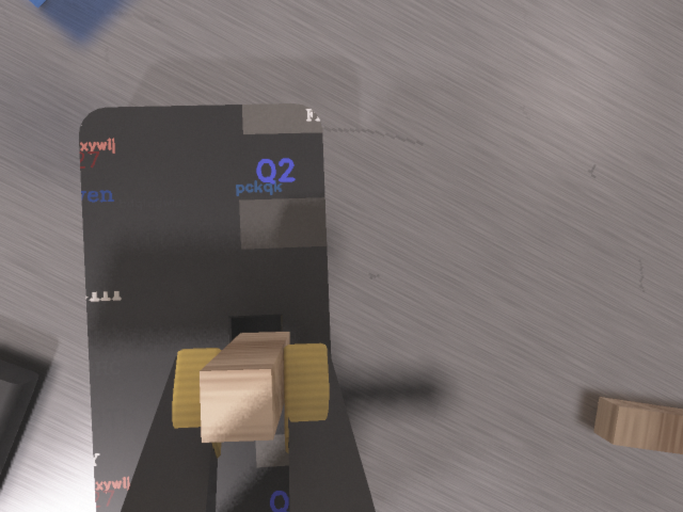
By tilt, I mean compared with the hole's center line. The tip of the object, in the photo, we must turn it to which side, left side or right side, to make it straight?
left
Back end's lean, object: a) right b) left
b
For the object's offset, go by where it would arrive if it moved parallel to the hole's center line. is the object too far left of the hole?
no
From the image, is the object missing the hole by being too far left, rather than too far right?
No
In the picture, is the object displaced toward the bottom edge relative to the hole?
Yes
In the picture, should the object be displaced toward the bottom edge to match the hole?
No
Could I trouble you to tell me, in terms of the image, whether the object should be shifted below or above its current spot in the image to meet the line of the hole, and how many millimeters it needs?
Above, 0.6 mm
